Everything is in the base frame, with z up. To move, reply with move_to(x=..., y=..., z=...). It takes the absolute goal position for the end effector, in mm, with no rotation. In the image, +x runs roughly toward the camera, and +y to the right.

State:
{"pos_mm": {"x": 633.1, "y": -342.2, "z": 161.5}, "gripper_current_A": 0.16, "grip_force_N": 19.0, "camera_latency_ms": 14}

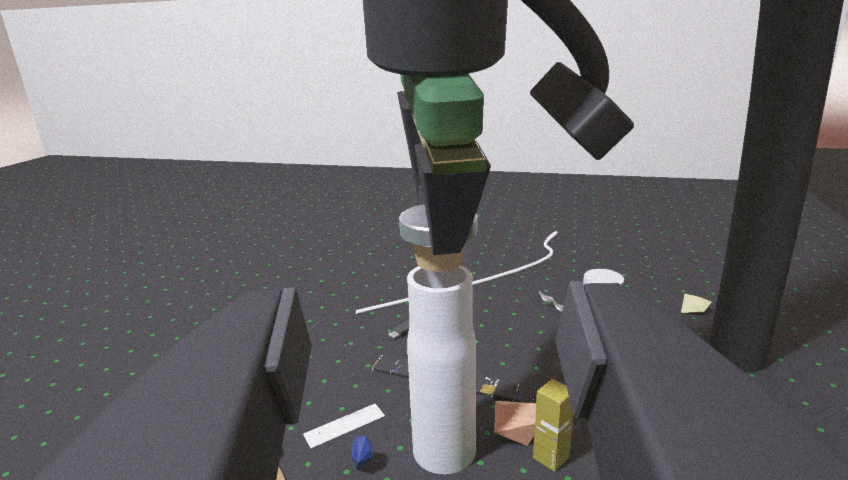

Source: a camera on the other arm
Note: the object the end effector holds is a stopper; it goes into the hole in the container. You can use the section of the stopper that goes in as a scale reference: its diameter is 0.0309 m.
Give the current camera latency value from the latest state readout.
14 ms

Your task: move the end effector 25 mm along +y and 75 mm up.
move_to(x=633.1, y=-317.2, z=236.5)
